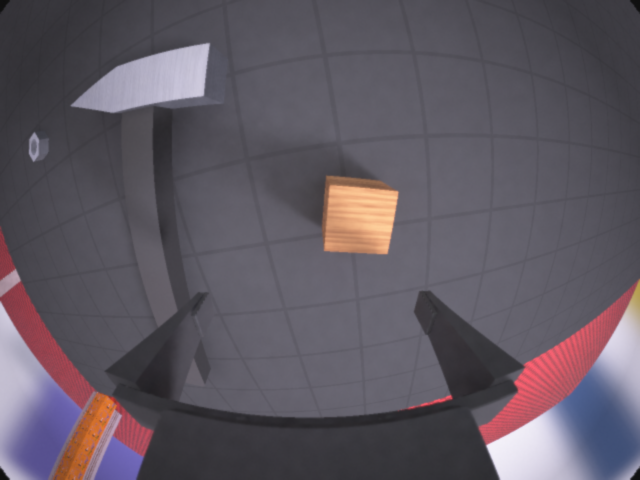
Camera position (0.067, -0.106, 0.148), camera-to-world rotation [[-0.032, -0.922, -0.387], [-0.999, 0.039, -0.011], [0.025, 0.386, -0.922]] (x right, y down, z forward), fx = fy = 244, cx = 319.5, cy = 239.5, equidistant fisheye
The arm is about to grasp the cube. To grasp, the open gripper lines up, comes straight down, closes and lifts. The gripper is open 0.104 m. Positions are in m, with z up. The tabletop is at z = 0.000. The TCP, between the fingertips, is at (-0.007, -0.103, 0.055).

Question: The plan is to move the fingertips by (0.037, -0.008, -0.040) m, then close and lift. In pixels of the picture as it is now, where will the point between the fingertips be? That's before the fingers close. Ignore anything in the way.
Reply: (326, 208)

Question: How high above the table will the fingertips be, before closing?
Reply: 0.015 m

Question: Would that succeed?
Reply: Yes

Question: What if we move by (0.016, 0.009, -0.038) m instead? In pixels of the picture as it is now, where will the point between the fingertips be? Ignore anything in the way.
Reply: (298, 243)

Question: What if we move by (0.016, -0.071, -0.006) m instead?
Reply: (449, 262)

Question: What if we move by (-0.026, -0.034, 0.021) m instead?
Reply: (386, 366)

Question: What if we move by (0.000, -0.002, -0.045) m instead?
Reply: (317, 262)
